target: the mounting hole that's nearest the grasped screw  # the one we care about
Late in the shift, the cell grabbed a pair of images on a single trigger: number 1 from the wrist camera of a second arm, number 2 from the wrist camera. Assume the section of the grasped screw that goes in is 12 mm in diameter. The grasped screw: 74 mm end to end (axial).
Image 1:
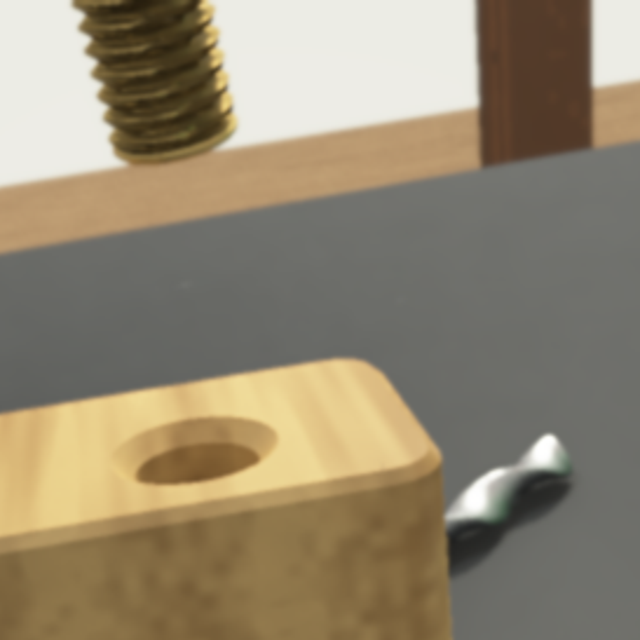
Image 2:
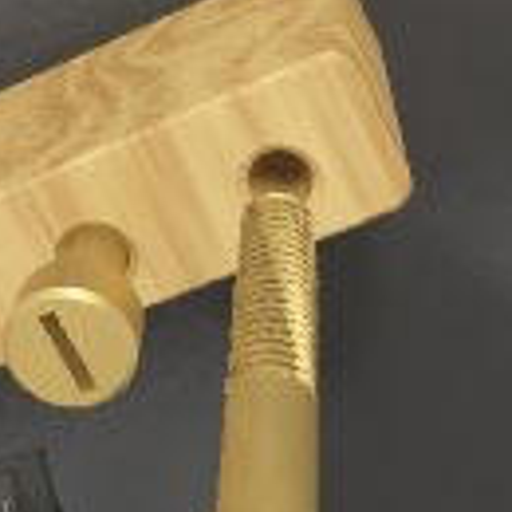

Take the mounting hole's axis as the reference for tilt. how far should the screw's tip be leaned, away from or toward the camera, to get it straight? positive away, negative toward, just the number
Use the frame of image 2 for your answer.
+11.0°
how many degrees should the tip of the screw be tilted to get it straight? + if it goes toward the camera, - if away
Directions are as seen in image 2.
-11.0°
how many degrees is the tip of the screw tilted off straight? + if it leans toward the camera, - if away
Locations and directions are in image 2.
+11.0°
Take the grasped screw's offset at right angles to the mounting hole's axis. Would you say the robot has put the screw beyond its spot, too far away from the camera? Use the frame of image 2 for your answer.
No
